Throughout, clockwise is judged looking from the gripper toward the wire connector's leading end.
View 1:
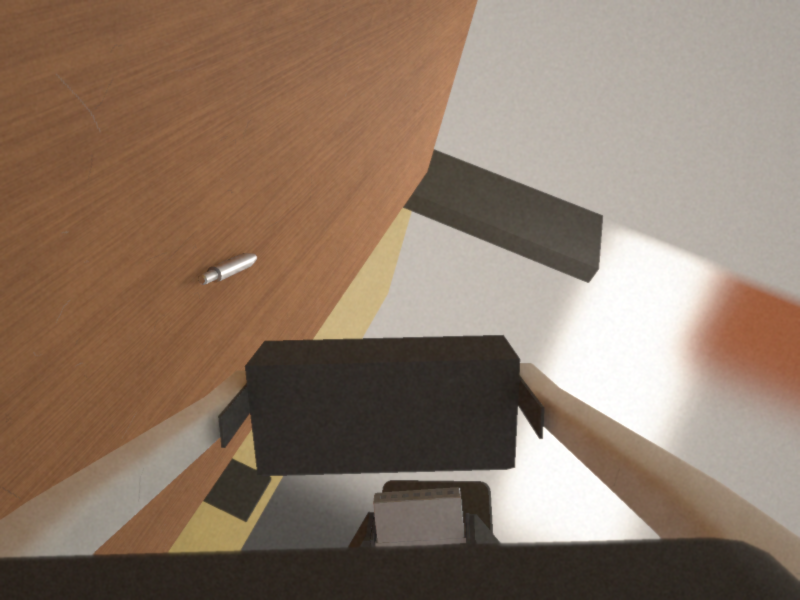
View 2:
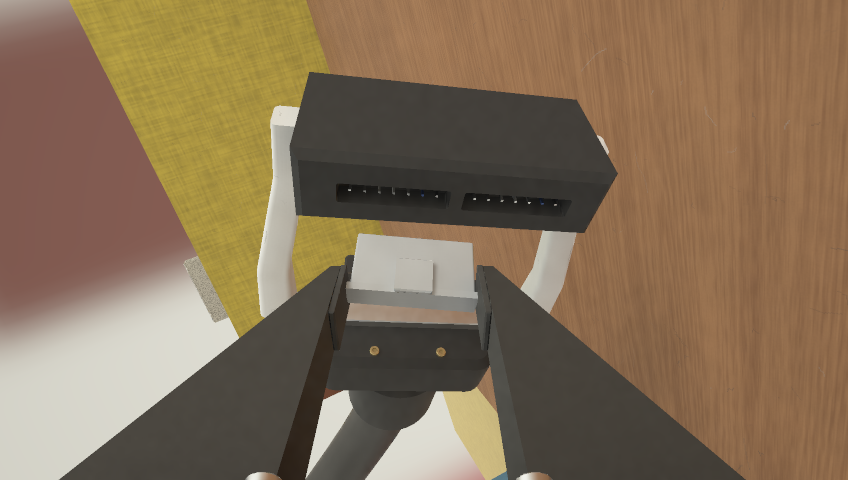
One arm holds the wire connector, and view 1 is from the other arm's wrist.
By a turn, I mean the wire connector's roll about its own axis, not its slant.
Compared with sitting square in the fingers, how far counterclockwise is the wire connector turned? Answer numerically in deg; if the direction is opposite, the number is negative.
-5
